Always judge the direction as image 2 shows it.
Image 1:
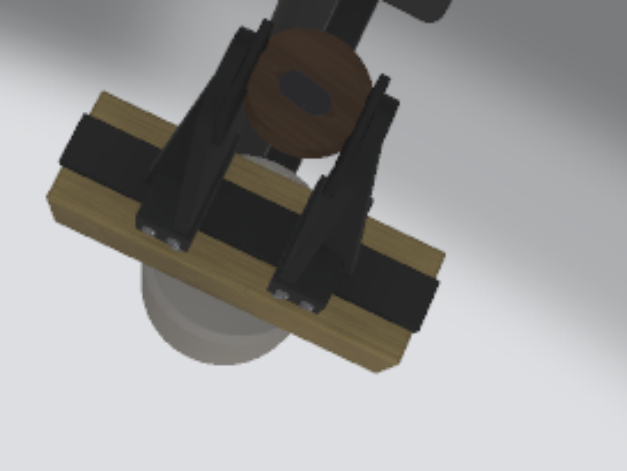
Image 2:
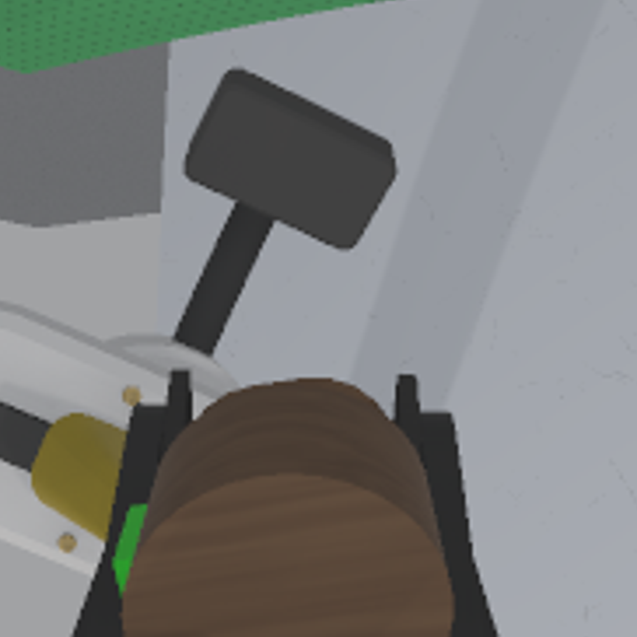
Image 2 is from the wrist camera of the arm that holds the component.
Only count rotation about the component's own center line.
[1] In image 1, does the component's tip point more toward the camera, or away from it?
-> Toward
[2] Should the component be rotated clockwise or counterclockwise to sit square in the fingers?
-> Clockwise
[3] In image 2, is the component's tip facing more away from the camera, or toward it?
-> Away
